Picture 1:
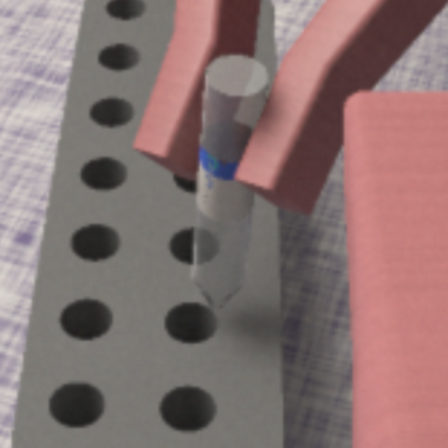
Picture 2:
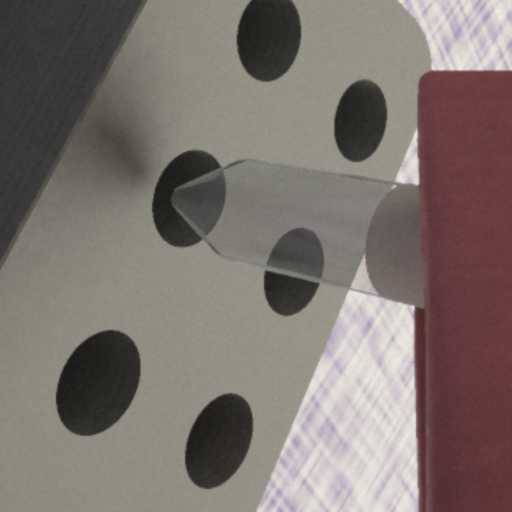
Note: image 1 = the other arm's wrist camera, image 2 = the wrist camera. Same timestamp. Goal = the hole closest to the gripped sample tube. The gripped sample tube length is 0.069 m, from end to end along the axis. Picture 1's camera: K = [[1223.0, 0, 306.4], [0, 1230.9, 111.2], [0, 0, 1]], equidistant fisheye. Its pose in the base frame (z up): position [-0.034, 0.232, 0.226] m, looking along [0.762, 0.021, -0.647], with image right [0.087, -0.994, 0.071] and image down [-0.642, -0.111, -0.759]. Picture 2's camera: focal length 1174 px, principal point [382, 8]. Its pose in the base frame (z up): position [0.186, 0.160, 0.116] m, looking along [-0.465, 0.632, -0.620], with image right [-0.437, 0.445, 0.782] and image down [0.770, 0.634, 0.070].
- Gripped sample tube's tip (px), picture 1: [216, 304]
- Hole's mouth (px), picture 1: [191, 322]
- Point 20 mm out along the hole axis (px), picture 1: [191, 264]
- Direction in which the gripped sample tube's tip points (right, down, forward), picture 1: [-0.11, 0.74, 0.66]
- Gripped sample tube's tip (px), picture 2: [181, 197]
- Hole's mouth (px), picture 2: [190, 198]
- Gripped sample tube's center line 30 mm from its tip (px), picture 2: [369, 235]
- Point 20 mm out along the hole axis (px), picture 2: [305, 227]
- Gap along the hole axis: 4.6 mm
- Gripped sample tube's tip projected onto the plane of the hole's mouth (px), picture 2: [155, 191]
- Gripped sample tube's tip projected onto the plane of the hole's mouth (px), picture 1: [216, 317]
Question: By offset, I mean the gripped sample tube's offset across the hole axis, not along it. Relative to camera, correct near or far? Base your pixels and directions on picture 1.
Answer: Near
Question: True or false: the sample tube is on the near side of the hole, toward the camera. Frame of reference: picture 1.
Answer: False
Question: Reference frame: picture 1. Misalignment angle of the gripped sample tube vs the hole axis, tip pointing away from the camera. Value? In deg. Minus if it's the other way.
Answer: +1
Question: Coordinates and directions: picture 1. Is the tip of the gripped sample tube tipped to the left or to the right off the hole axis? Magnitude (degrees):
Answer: Left, 2 deg
